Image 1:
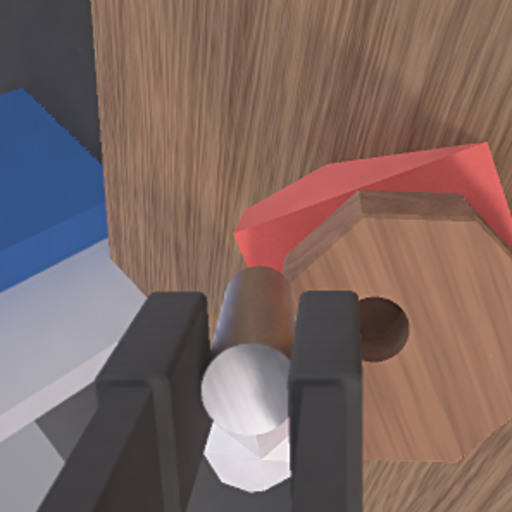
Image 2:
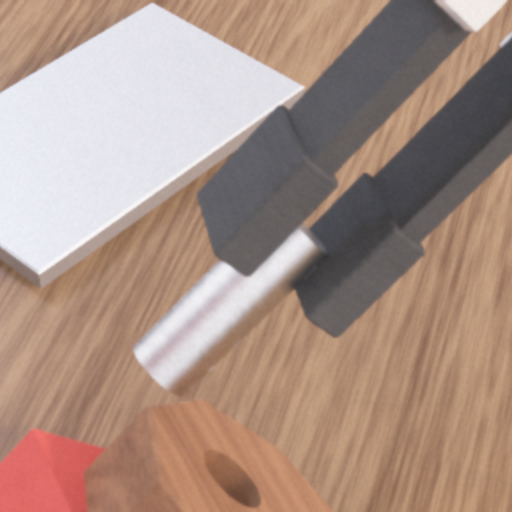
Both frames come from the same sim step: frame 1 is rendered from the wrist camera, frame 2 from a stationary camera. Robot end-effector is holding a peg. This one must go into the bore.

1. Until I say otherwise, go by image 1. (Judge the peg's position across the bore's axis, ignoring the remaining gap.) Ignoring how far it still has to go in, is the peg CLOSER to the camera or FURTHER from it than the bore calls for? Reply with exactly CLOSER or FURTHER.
CLOSER
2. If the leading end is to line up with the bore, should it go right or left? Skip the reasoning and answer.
right
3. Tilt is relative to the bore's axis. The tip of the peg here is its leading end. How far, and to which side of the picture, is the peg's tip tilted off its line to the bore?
5° to the left
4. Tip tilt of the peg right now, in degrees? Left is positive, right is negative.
+5°
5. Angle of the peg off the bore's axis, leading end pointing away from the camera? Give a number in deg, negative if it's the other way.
+5
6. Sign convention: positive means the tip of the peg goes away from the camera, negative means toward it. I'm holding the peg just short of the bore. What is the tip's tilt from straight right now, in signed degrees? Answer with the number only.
5
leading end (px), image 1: (259, 299)
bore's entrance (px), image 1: (374, 329)
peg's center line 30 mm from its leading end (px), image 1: (253, 364)
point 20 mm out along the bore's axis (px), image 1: (380, 379)
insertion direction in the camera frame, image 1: [-0.01, -0.24, 0.97]
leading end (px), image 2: (159, 370)
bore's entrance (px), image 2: (232, 478)
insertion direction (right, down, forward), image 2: [-0.66, 0.67, 0.32]
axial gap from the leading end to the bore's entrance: 6.9 mm
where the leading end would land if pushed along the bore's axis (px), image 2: (135, 394)
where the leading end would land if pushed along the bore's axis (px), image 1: (263, 285)
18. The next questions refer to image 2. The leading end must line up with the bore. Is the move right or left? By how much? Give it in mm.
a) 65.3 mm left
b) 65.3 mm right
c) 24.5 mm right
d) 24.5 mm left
c
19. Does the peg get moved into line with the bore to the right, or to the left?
right
